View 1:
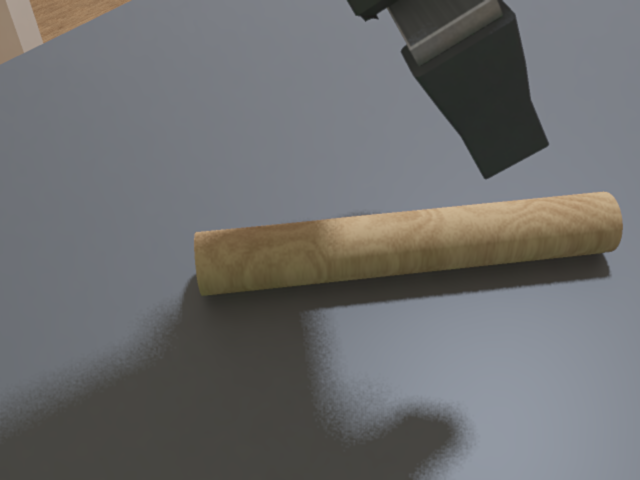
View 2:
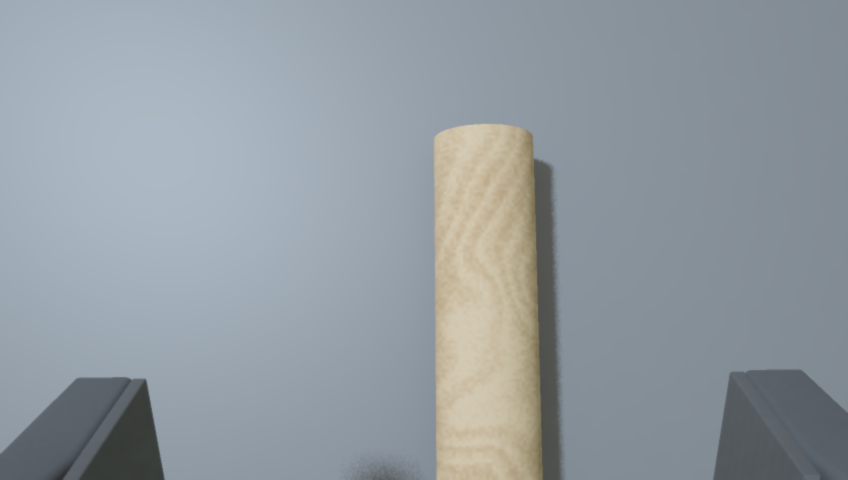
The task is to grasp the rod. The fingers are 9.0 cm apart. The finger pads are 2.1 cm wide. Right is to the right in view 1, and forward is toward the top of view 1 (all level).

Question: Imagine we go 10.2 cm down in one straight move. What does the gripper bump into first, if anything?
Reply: The table
